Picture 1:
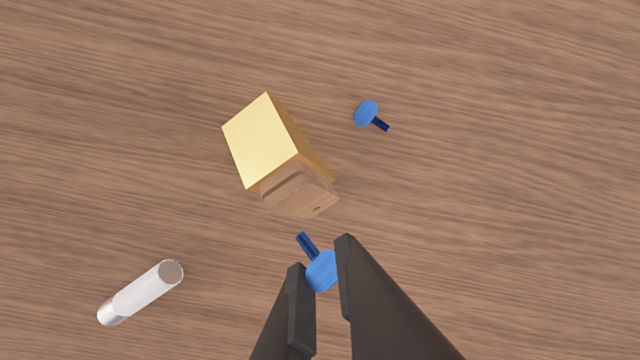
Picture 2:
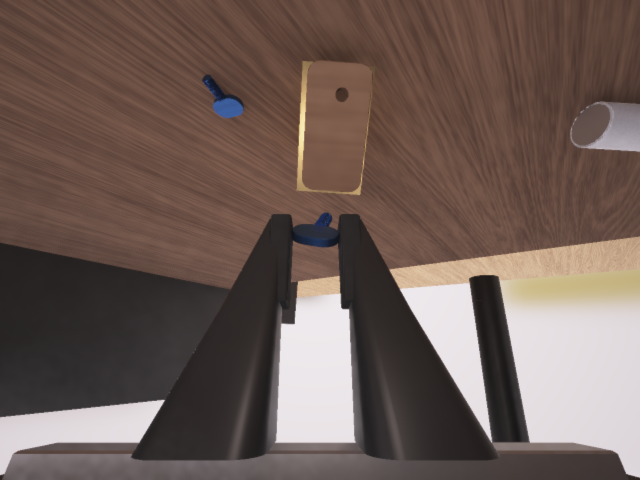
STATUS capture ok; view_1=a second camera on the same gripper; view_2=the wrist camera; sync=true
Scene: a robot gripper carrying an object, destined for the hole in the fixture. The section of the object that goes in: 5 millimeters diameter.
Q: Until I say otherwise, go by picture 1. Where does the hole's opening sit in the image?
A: [316, 208]
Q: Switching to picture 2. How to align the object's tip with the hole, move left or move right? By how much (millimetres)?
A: Right, 7 mm
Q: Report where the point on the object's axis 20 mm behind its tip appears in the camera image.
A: [313, 237]
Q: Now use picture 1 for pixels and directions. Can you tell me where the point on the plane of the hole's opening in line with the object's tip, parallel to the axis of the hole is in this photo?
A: [280, 192]
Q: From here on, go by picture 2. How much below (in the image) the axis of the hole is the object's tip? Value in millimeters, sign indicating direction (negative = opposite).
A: +47
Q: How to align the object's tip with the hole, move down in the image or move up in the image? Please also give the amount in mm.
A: Up, 47 mm
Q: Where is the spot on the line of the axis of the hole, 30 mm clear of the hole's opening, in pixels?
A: [350, 76]
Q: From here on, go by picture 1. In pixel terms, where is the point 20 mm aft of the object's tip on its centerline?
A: [329, 276]
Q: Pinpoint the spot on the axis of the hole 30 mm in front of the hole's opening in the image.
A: [338, 253]
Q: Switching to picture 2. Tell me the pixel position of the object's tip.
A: [326, 218]
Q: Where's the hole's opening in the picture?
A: [341, 94]
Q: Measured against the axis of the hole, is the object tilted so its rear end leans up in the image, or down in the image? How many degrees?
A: Down, 6°
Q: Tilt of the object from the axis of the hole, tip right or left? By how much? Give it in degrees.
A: Right, 15°
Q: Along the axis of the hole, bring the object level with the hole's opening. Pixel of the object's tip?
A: [324, 207]
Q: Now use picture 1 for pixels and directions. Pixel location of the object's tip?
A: [300, 235]
